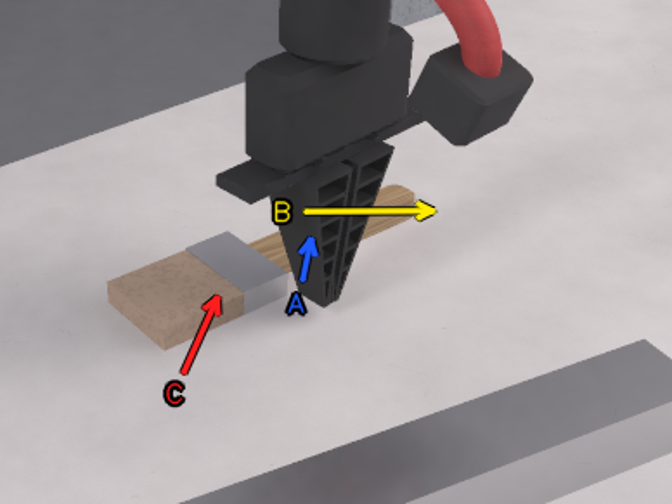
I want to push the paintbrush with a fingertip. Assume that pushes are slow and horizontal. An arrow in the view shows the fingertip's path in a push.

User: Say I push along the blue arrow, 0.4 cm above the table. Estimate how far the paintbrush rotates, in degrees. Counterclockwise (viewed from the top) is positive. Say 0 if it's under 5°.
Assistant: 14
